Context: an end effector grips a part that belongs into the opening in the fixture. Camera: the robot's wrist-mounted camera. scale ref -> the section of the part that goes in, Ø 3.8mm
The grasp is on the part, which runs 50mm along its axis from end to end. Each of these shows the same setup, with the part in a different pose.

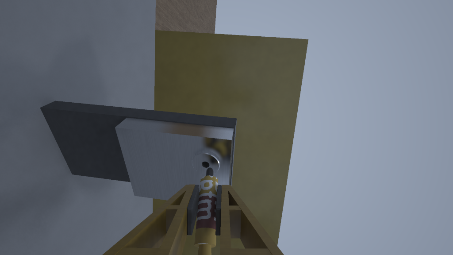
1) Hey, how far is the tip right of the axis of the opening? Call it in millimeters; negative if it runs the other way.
2.9
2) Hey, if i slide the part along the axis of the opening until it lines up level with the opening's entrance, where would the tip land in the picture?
(211, 165)
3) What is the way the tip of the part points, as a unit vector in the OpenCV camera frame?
[0.00, -0.74, 0.67]

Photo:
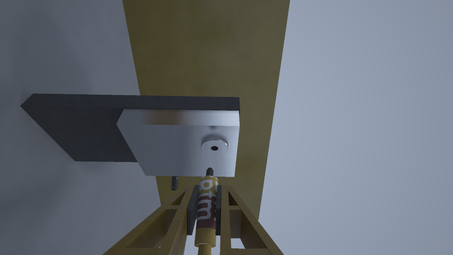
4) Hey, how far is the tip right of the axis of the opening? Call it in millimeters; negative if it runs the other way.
-1.8
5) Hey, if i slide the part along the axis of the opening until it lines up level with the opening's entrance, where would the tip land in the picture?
(211, 150)
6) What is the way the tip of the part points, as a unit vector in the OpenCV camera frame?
[0.00, -0.74, 0.67]

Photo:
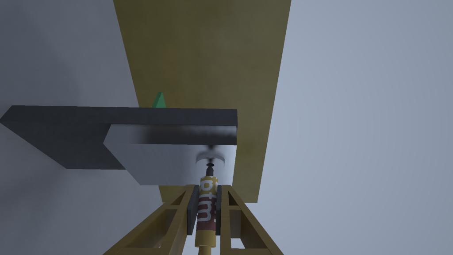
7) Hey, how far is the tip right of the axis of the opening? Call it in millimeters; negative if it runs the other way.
0.0
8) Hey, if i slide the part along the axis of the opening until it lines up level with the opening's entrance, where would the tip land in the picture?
(210, 165)
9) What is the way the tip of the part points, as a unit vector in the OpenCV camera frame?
[0.01, -0.80, 0.60]

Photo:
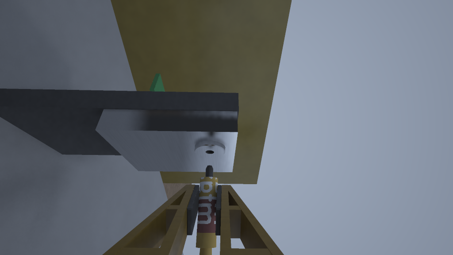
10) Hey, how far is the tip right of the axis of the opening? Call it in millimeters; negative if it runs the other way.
0.3
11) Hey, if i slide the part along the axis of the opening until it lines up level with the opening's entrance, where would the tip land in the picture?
(210, 156)
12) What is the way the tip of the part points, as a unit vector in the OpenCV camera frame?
[0.01, -0.90, 0.43]

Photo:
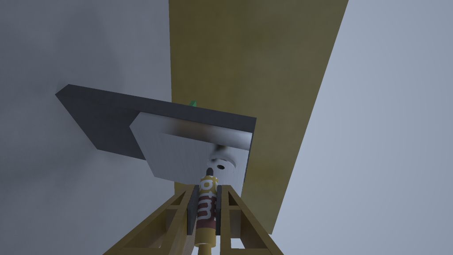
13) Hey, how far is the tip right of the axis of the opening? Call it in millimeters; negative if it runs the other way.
-5.2
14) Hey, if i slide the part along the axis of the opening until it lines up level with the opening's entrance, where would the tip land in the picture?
(211, 164)
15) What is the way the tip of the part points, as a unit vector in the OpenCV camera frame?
[0.00, -0.74, 0.67]

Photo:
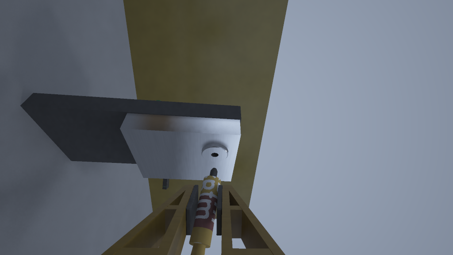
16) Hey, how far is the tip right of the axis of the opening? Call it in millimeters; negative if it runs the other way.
0.2
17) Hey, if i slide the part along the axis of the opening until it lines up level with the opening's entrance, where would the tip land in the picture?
(215, 151)
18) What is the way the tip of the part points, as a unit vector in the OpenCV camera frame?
[0.13, -0.73, 0.67]

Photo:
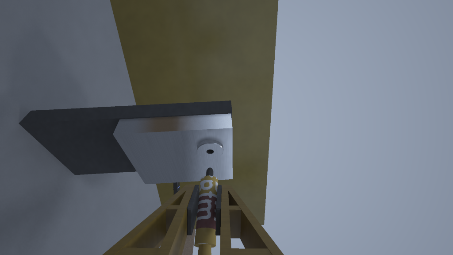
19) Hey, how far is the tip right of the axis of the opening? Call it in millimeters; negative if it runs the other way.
0.0
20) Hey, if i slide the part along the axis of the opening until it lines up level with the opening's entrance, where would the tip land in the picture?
(210, 150)
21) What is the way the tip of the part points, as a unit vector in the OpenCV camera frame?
[0.00, -0.74, 0.67]
